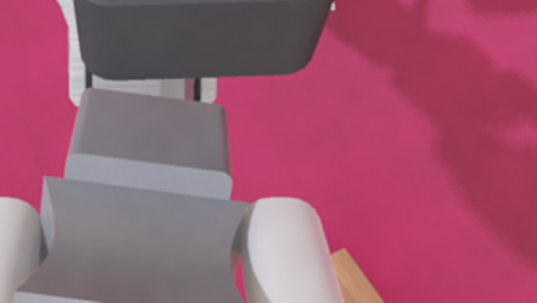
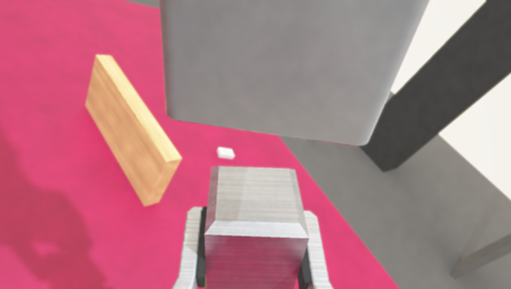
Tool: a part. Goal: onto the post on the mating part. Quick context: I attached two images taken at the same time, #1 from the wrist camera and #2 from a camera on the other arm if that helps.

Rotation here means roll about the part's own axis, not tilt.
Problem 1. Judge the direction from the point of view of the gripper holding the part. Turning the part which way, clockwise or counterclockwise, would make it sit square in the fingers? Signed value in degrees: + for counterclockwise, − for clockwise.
7

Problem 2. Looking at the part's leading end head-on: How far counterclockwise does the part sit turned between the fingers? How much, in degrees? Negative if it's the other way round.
7

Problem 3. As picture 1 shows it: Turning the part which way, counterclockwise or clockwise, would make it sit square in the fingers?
counterclockwise

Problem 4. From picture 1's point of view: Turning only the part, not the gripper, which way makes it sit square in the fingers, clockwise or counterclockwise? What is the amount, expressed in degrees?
counterclockwise, 7°
